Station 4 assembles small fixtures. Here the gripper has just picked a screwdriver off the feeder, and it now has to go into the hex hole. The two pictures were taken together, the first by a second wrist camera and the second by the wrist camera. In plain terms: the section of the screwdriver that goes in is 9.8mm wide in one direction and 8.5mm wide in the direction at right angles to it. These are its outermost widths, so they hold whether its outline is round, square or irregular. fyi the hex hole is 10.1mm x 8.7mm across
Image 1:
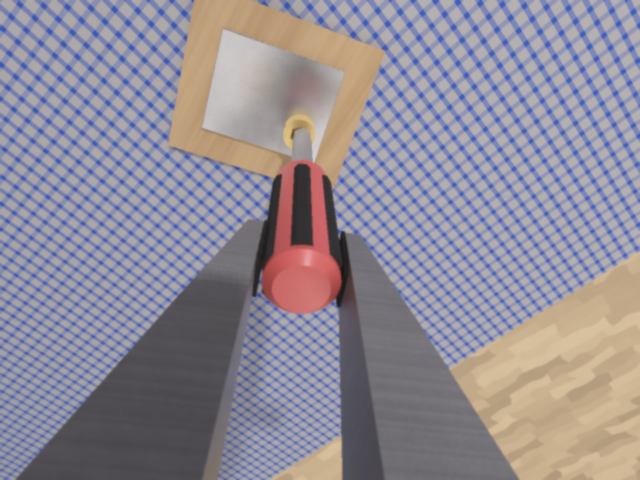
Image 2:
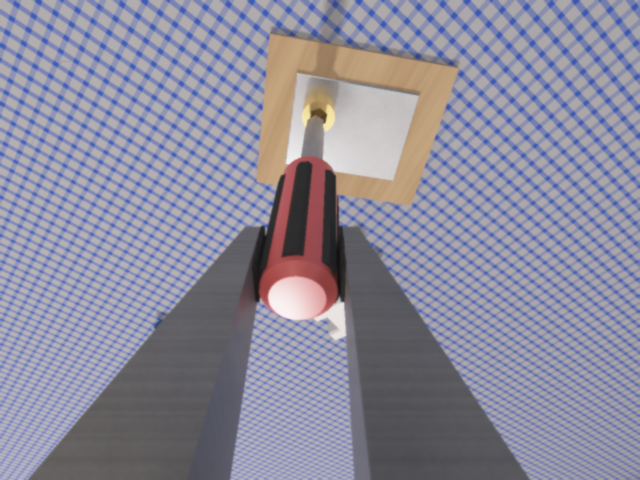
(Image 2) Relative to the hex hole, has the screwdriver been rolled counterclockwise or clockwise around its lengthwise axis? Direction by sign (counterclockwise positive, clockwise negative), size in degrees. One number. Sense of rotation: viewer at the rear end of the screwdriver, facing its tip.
10

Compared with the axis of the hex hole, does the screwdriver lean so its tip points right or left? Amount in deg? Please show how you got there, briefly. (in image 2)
Tip at [315, 124]
50 mm back along its center line: [311, 165]
If it were straight, that would be at [312, 169]
The difference has a component of 2.0 px left
At about 2.37 px/mm, that's 2.0 / 2.37 = 0.8 mm
Its rear end leans asin(0.8 / 50) = 1° that way, so its tip points right
Answer: Right, 1 deg

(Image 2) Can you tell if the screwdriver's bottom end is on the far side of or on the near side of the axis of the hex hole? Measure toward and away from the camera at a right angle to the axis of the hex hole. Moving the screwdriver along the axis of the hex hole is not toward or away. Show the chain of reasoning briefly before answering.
Image 2: tip at [315, 124], hex hole at [318, 117]
Image 1: tip at [302, 136], hex hole at [299, 135]
Let g be the gap along the axis, d the offset away from image 2's camera, and s the offset to the right in image 2
s ≈ -1.4 mm
In image 2 it looks 3.4 mm out along the axis: 0.36 g + 0.93 d + 0.01 s = 3.4
In image 1 it looks 0.2 mm out along the axis: 0.26 g - 0.96 d - 0.12 s = 0.2
Solving: g = 5.6 mm, d = 1.5 mm
Answer: Far side

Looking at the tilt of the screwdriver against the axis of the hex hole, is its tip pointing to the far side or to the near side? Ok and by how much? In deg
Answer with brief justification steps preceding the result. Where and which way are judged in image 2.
If it were straight, the screwdriver would be seen about 22° from end-on
It's seen about 20° from end-on
Its rear end leans 22 - 20 = 2° to the near side, so its tip points to the far side
Answer: Far side, 2 deg
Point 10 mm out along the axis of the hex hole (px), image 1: [298, 140]
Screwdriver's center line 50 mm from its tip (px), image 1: [302, 172]
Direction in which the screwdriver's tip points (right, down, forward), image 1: [-0.03, -0.51, 0.86]
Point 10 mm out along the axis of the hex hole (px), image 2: [318, 124]
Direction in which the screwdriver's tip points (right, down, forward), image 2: [0.03, -0.57, 0.82]
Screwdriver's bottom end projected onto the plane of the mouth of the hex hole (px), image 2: [315, 119]
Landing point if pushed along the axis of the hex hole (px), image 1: [302, 133]

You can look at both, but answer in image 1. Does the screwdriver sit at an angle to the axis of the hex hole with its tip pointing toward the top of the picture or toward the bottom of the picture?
Up

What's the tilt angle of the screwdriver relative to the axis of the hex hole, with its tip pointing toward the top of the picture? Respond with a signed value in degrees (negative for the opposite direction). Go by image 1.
2
